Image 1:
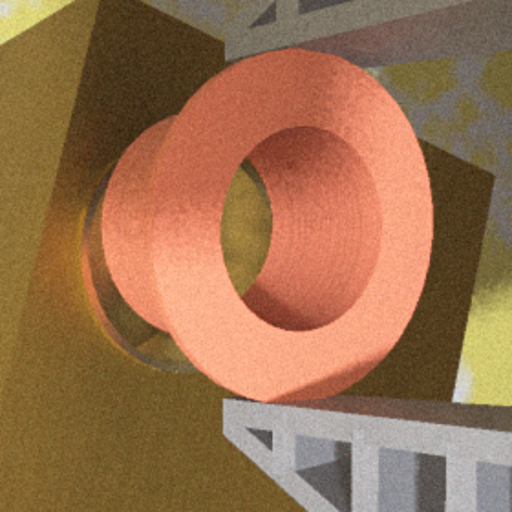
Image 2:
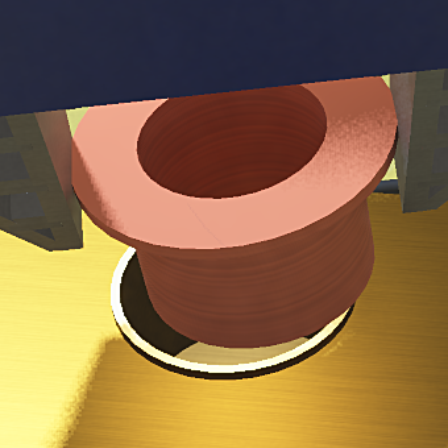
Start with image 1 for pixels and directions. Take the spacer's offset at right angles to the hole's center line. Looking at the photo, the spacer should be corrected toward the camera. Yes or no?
Yes
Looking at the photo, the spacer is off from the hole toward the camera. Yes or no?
No
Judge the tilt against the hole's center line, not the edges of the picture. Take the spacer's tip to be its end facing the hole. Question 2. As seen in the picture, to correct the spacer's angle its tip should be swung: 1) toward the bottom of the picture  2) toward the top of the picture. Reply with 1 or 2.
1
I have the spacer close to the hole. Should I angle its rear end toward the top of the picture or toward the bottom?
Top
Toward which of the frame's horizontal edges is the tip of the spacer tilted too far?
Toward the top edge
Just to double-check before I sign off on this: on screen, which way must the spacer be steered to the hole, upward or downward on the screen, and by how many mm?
Downward, 4.1 mm
